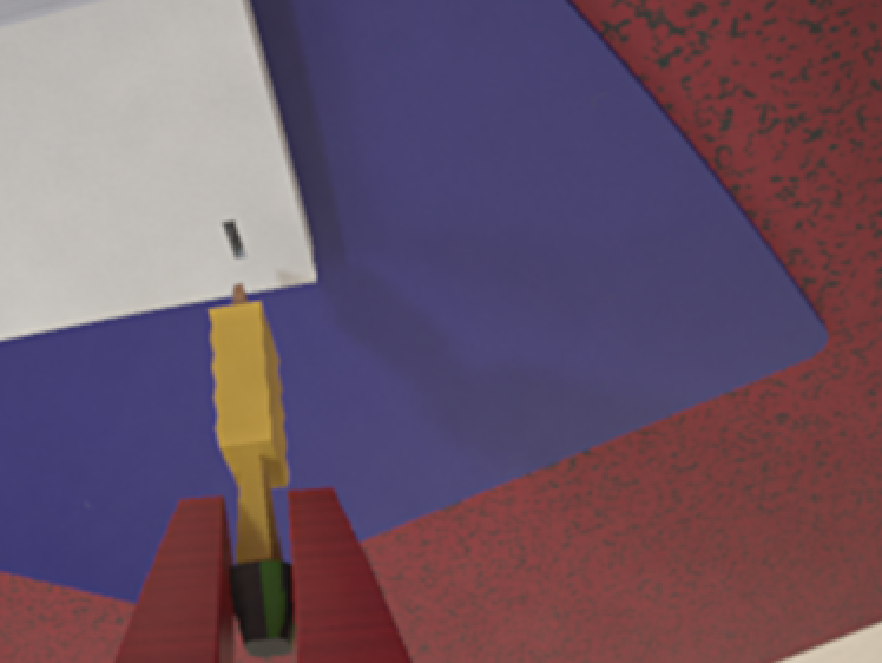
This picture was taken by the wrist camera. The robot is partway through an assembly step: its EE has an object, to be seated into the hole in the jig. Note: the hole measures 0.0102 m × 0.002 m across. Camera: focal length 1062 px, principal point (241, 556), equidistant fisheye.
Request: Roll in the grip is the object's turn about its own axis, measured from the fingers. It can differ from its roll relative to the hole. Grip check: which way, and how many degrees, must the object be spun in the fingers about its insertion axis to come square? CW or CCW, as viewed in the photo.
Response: CW 6°

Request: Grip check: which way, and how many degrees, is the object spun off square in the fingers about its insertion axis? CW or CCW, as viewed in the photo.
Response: CCW 6°

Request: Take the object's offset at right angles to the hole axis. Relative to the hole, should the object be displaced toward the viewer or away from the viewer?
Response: Toward the viewer
